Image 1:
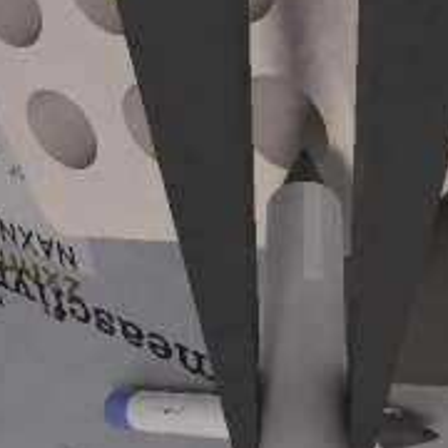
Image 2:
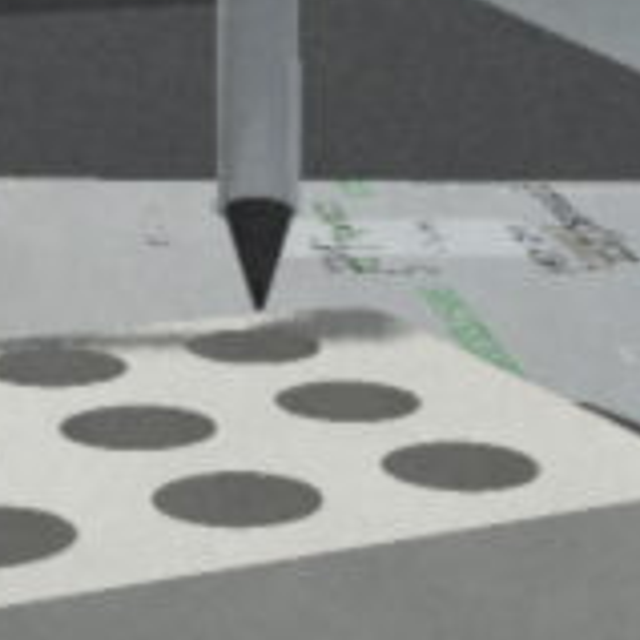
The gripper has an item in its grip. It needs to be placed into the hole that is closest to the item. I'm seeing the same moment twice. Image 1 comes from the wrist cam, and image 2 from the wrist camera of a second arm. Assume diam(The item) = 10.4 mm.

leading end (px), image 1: (303, 152)
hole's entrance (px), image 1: (281, 124)
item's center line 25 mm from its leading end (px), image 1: (303, 266)
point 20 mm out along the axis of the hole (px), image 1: (198, 190)
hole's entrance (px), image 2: (253, 346)
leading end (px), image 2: (259, 311)
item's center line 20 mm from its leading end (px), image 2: (258, 161)
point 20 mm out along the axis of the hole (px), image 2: (251, 181)
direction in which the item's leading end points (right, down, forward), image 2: [0.03, 0.99, -0.16]
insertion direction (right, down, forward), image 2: [-0.05, 0.91, 0.42]
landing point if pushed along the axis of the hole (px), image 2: (259, 333)
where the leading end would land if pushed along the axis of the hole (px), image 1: (314, 143)

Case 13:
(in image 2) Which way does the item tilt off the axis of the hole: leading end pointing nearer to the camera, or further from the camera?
nearer

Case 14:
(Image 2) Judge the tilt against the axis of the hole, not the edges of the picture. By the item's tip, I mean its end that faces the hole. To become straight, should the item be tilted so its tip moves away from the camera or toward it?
It should be tilted so its tip moves away from the camera.

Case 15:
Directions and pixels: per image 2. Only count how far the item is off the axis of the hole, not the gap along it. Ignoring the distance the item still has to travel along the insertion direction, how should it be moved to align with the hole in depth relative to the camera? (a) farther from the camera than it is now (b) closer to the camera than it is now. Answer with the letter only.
b
